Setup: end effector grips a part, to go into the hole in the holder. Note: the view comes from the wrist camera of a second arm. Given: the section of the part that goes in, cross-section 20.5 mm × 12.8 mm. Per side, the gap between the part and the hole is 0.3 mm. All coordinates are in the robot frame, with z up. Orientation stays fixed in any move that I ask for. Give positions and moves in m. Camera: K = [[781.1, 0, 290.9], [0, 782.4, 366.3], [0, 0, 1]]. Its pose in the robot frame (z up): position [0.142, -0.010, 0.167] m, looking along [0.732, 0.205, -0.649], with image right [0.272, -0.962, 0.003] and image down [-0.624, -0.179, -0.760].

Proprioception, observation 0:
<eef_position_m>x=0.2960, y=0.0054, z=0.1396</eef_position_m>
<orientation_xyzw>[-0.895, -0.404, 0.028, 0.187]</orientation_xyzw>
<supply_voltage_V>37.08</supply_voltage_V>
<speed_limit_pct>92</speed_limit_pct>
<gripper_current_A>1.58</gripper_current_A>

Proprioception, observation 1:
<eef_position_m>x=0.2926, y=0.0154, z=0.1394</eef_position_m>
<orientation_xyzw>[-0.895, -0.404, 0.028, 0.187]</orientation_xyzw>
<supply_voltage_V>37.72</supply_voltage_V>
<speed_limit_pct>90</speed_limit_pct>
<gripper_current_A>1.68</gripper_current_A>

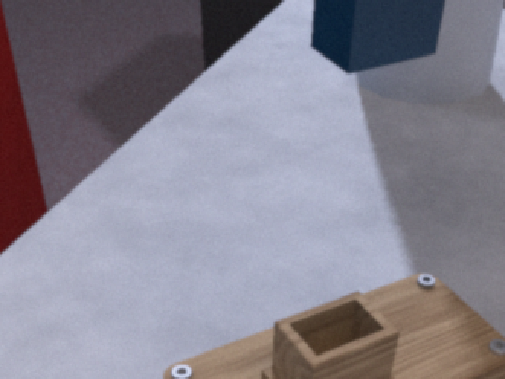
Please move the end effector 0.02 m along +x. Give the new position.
x=0.3126, y=0.0154, z=0.1394
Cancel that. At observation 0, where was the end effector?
x=0.2960, y=0.0054, z=0.1396
